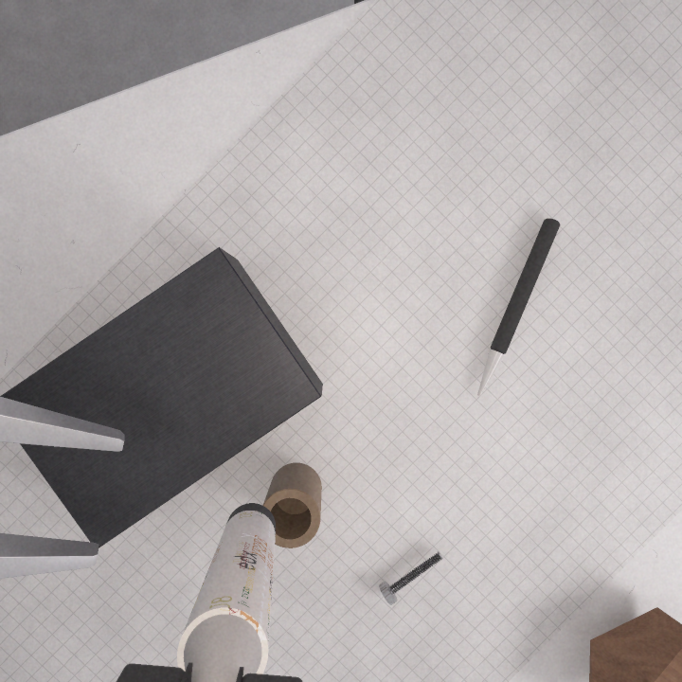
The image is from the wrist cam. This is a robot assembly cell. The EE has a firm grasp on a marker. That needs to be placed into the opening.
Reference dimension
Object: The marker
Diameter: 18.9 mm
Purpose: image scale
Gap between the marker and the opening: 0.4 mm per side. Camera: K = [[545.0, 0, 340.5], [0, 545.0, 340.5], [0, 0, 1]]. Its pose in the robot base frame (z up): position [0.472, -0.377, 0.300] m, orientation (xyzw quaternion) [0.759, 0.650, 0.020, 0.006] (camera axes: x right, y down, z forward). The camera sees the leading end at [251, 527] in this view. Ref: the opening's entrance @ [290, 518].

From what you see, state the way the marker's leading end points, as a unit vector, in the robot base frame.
[0.09, -0.10, -0.99]
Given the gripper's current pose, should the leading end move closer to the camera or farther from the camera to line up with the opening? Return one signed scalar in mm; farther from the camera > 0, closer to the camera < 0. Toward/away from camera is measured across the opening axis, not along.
+8.7
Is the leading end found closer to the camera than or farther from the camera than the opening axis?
Closer
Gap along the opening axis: 42.9 mm
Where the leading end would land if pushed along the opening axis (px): [264, 492]
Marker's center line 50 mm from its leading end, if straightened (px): [227, 590]
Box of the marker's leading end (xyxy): [229, 505, 273, 549]
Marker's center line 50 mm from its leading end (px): [241, 572]
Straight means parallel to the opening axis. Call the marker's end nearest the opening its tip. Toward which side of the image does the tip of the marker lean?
Left
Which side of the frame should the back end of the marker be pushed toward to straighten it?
Left
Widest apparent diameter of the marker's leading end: 45 px
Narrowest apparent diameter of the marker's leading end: 43 px
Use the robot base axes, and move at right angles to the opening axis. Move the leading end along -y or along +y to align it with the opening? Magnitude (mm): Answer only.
+y, 9.9 mm
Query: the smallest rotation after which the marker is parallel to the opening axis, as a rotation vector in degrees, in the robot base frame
[5, 5, 0]
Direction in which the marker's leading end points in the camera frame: [-0.10, 0.07, 0.99]
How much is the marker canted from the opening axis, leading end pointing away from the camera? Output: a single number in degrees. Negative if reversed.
+7
